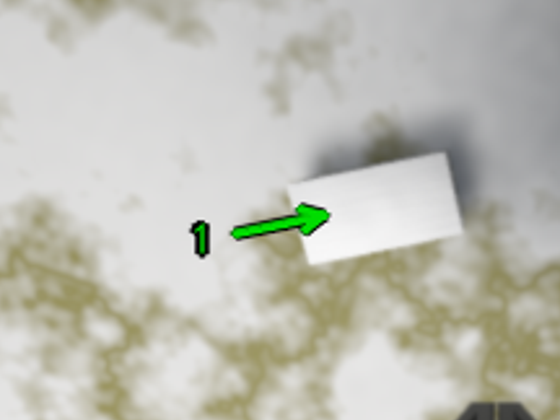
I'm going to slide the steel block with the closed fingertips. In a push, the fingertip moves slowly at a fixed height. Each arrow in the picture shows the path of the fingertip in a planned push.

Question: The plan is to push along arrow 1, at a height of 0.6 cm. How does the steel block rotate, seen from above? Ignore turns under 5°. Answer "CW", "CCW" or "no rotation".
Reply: no rotation
